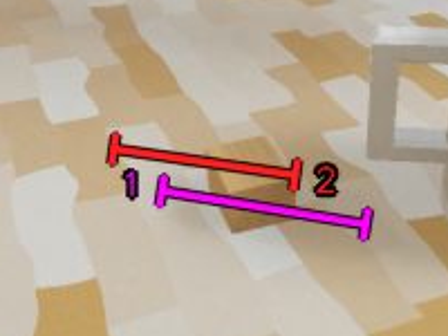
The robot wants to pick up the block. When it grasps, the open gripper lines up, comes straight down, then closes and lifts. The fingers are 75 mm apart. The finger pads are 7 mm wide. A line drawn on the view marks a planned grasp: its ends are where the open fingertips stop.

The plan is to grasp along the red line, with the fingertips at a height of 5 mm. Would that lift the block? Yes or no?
No
